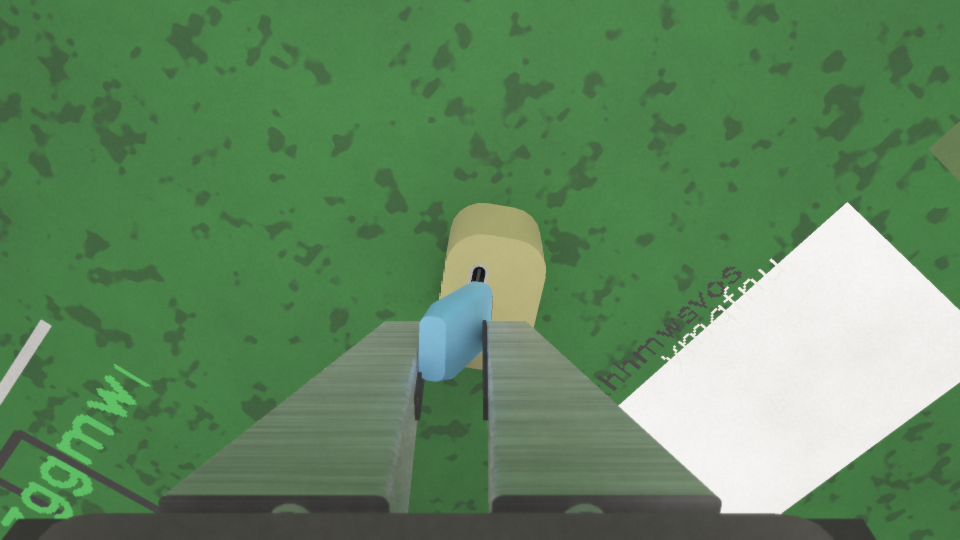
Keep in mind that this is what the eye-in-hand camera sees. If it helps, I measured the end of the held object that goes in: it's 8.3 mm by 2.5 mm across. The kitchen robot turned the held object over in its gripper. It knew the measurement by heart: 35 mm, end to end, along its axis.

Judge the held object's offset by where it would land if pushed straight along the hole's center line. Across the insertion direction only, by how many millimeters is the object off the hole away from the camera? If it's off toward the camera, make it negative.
+2.7 mm

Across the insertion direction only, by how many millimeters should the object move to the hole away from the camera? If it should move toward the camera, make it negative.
-2.7 mm

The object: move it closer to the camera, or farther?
Closer

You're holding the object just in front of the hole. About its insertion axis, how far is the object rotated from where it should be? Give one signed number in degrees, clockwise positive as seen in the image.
-9.8°

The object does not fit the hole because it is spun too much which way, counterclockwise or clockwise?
counterclockwise

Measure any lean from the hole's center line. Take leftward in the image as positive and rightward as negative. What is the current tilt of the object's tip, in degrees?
-16.5°

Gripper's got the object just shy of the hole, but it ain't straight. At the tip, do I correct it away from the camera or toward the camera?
Toward

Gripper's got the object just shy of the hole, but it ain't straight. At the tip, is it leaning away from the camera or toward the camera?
Away

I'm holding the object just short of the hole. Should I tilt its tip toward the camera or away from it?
Toward the camera.

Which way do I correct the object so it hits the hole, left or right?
left

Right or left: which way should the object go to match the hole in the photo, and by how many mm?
Left, 2.4 mm

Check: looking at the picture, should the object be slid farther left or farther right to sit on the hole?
Farther left
